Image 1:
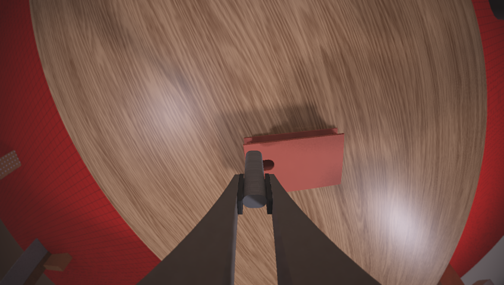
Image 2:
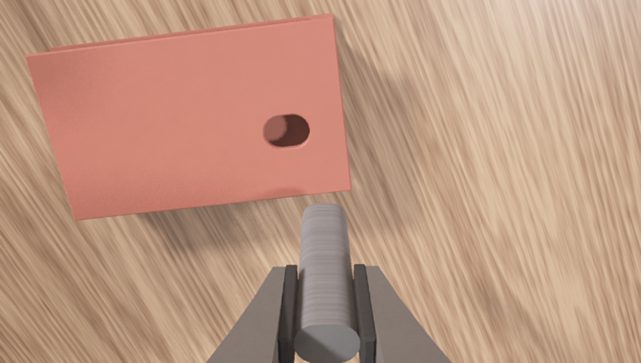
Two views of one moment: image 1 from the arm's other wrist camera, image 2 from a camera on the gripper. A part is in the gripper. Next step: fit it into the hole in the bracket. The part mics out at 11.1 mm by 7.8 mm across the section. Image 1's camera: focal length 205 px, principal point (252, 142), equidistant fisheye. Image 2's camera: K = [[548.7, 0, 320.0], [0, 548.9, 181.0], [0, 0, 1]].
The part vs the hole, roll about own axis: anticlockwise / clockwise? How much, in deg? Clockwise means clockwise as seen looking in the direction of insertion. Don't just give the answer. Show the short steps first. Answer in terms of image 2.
Across its tip, its midline runs from (302, 217) to (346, 217)
Matched to the hole, that would run from (302, 219) to (345, 215)
So it's rolled about 6° clockwise
Answer: clockwise, 6°
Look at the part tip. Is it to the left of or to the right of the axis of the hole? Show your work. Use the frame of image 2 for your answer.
Tip at (324, 217), hole at (286, 132)
Gap along the axis ≈ 19.0 mm
Pushed straight in, it lands at (323, 189)
Its miss has a component of 40.9 px to the right
Scale that way ≈ 3.59 px/mm
Offset = 40.9 / 3.59 = 11.4 mm
Answer: right
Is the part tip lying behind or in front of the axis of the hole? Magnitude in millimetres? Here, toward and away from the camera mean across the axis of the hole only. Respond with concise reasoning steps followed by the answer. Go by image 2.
Image 2: tip at (324, 217), hole at (286, 132)
Image 1: tip at (253, 155), hole at (266, 165)
Let g be the gap along the axis, d the offset away from image 2's camera, and s the offset to the right in image 2
s ≈ 11.4 mm
In image 2 it looks 19.0 mm out along the axis: 0.28 g + 0.95 d - 0.13 s = 19.0
In image 1 it looks -7.4 mm out along the axis: 0.46 g - 0.86 d - 0.2 s = -7.4
Solving: g = 18.8 mm, d = 16.0 mm
Answer: behind, 16.0 mm
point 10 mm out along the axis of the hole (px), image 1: (267, 171)
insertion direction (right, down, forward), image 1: [0.00, -0.35, 0.93]
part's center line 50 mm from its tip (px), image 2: (326, 342)
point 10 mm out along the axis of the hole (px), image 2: (284, 142)
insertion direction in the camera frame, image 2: [0.00, -0.35, 0.93]
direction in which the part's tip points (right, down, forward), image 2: [0.00, -0.35, 0.93]
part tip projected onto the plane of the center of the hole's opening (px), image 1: (253, 145)
